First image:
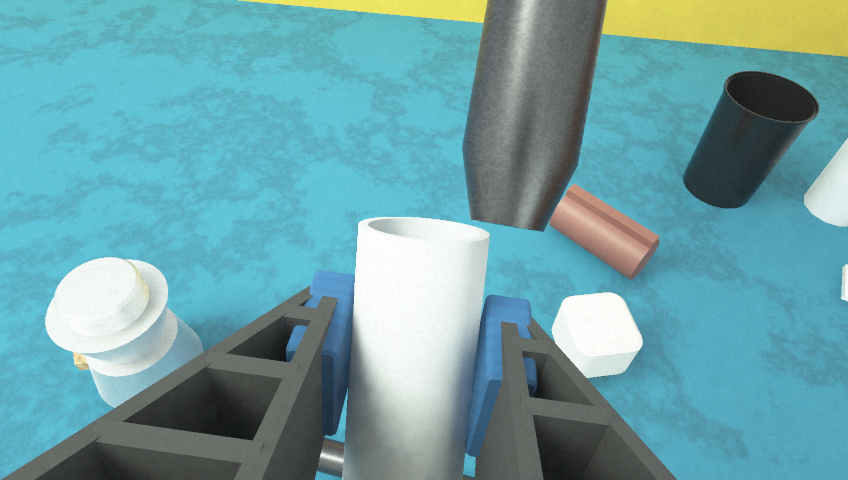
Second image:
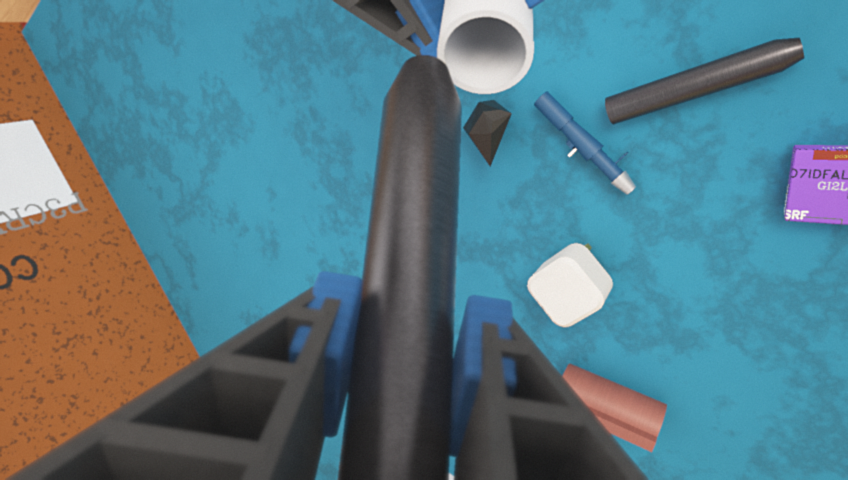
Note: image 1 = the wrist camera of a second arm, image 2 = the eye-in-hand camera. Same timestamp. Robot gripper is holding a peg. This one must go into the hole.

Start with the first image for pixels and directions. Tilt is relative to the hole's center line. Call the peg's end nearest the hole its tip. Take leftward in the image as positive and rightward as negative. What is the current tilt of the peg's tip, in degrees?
4°
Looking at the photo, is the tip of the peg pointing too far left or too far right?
It's pointing too far left.
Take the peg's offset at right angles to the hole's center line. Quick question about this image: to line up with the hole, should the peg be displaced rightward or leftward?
It should be displaced leftward.
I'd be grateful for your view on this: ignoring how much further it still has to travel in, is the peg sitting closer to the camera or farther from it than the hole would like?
closer
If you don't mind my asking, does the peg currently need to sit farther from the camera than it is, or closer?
farther
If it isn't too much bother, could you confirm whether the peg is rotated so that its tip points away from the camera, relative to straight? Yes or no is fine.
No
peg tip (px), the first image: [506, 225]
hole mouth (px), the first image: [424, 228]
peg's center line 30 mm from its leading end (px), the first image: [543, 19]
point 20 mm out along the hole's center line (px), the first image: [436, 97]
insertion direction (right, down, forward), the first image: [-0.09, 0.98, 0.19]
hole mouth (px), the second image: [484, 54]
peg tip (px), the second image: [425, 73]
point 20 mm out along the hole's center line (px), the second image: [480, 115]
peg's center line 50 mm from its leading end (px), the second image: [408, 283]
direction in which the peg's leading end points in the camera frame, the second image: [0.06, -0.89, 0.45]
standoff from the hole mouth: 2 mm
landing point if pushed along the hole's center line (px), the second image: [426, 66]
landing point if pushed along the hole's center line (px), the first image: [504, 242]
